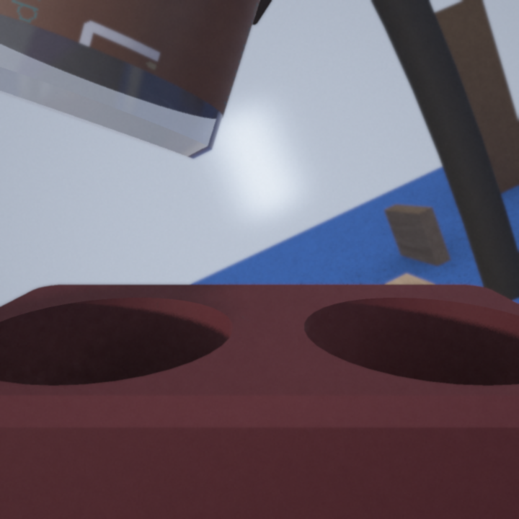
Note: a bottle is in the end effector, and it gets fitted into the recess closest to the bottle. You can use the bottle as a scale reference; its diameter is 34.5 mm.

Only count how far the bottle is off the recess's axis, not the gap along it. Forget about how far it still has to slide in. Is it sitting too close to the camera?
Yes
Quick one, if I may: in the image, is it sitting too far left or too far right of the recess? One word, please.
left
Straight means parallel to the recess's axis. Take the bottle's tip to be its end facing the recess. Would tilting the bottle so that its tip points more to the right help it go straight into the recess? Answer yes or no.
yes
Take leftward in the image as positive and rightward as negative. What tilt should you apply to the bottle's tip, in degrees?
-18°
